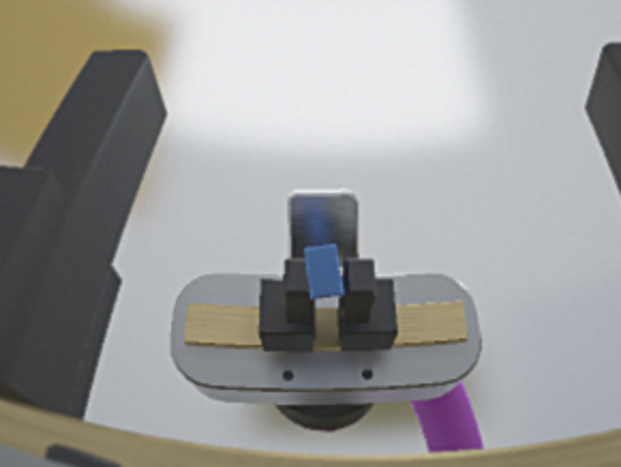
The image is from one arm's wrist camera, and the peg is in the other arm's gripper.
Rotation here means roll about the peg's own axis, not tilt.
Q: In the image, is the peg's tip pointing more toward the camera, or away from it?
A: Toward
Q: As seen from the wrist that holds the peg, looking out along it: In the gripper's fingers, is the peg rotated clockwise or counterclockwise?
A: Clockwise
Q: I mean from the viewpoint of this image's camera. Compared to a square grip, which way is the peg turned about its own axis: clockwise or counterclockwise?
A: Counterclockwise
